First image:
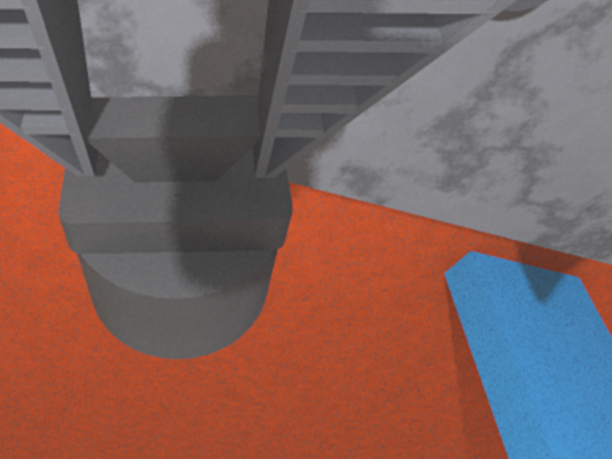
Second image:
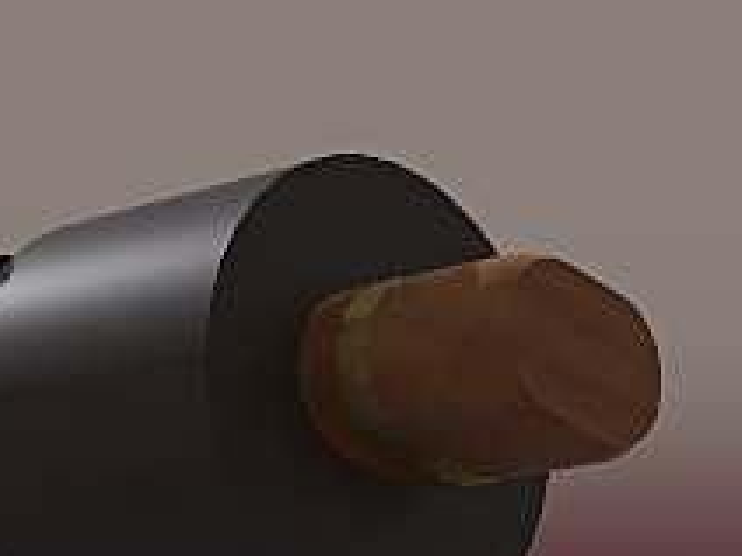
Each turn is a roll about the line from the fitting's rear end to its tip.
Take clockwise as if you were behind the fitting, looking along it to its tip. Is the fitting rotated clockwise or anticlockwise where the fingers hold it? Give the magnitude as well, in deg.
anticlockwise, 2 deg
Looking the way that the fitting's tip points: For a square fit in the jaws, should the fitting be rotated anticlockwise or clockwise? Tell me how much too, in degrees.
clockwise, 2 deg
